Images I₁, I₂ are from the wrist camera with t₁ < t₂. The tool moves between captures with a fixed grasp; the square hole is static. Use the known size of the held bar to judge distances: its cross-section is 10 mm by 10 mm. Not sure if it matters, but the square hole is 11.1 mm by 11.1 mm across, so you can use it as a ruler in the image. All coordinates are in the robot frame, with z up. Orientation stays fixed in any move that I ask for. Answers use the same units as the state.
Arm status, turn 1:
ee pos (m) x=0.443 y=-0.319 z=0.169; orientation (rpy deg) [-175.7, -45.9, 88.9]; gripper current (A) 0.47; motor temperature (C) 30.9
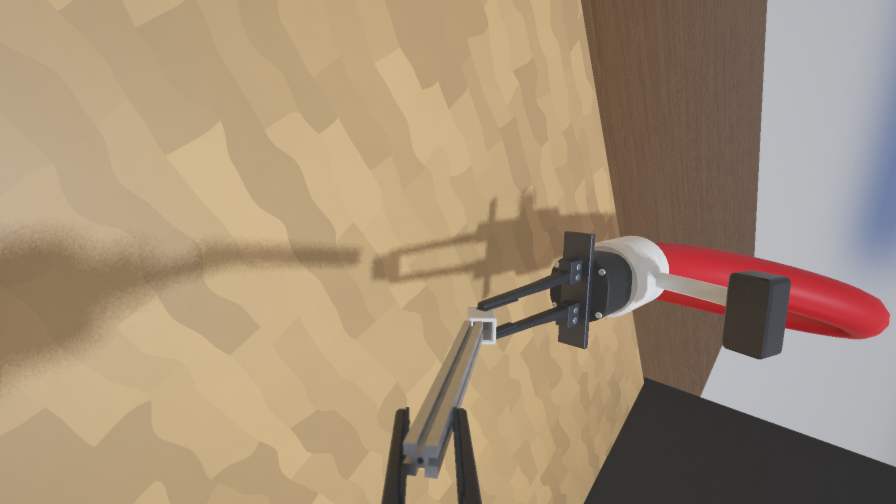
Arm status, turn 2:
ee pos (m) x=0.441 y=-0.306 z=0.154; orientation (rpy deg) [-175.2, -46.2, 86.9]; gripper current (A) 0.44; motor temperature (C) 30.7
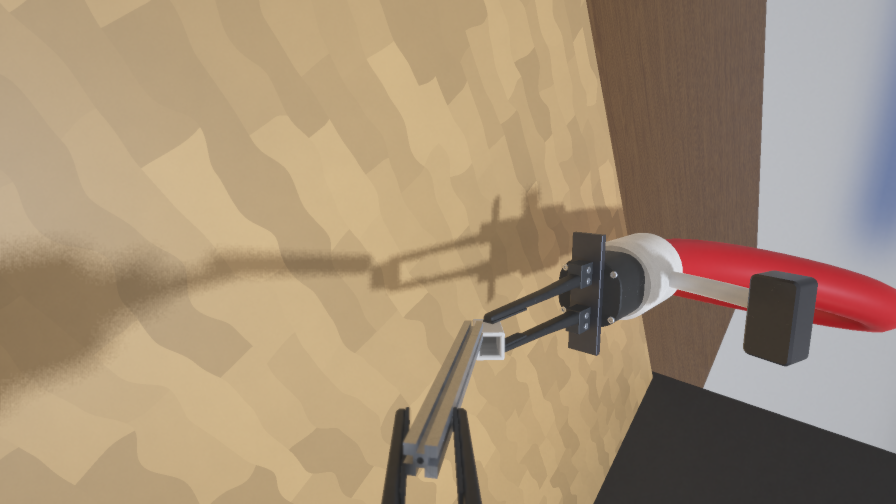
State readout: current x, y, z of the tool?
x=0.441 y=-0.306 z=0.154
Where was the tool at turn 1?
x=0.443 y=-0.319 z=0.169
